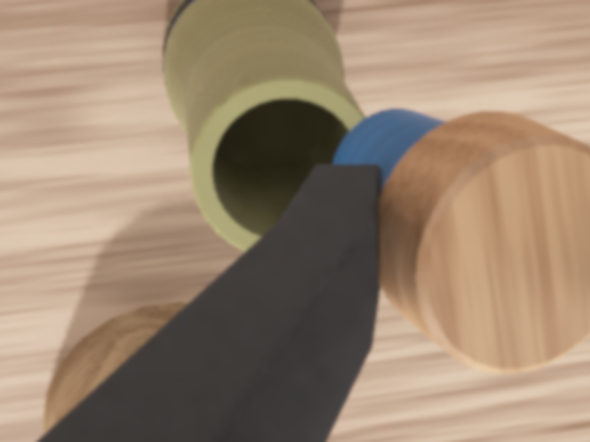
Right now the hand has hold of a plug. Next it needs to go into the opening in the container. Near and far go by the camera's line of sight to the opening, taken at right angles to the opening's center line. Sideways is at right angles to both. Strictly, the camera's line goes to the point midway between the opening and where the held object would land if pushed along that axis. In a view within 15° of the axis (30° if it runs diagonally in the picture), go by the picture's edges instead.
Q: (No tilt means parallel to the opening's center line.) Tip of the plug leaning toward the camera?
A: Yes

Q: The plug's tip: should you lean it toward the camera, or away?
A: away

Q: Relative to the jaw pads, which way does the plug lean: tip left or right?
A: Left

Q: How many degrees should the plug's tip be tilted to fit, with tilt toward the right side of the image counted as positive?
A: 14°

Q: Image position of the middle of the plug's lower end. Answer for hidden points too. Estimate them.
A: (391,172)

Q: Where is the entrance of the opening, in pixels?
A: (287,170)

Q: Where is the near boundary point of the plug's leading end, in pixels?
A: (369,115)

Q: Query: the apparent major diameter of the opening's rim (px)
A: 149

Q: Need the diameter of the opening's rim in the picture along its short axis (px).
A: 141

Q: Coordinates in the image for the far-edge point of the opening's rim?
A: (316,233)

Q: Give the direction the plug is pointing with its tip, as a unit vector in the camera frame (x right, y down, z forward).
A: [-0.45, -0.30, 0.84]

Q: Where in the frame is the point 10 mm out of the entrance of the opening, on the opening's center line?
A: (293,190)

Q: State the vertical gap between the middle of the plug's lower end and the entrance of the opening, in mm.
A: 12

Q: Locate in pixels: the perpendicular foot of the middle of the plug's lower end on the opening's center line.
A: (295,195)

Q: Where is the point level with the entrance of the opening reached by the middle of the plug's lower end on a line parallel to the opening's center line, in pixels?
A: (377,148)
